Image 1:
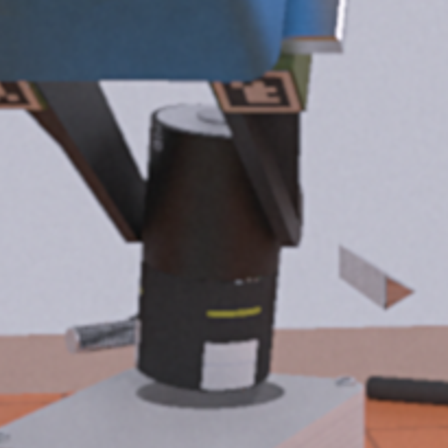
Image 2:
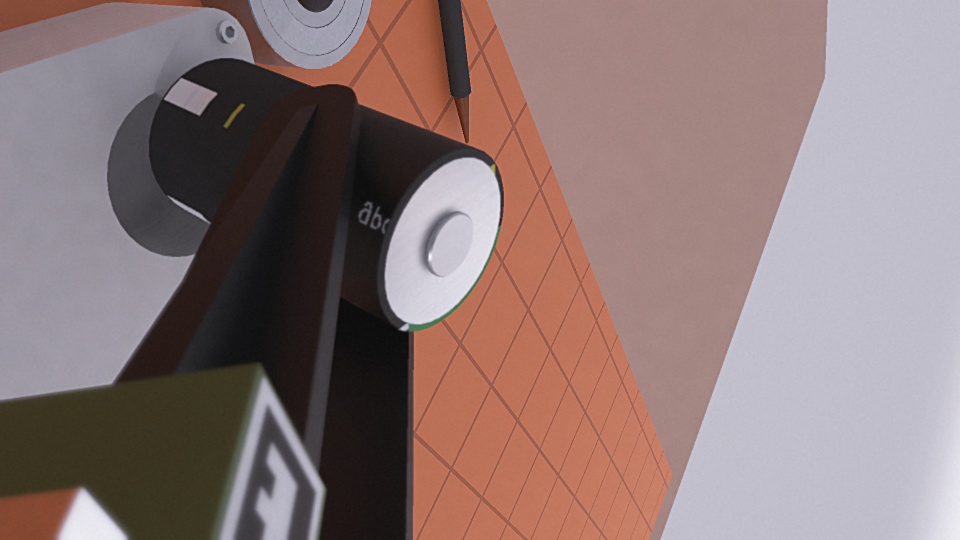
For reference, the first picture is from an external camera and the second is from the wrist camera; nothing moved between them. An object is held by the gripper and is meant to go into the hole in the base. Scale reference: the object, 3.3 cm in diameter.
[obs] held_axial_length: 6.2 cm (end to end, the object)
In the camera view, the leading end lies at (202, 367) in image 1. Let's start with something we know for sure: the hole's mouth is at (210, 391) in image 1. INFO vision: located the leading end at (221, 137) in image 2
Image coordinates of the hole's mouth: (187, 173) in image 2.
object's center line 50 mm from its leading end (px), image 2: (398, 220)
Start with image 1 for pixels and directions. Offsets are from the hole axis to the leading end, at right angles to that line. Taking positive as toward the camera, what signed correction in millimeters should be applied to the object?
+9 mm
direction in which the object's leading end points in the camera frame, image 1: [-0.07, 0.95, 0.31]
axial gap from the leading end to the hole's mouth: 4 mm
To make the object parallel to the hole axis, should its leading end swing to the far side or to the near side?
near side
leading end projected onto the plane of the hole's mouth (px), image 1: (202, 383)
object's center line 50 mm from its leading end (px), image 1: (217, 165)
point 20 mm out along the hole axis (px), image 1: (209, 308)
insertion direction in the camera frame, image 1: [0.01, 0.99, 0.16]
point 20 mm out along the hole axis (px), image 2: (254, 188)
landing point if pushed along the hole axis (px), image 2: (208, 135)
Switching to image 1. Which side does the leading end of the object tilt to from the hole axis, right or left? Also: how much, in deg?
left, 5°
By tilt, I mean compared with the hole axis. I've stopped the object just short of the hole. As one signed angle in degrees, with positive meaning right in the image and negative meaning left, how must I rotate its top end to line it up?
-5°
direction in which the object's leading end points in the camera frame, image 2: [-0.79, -0.37, 0.49]
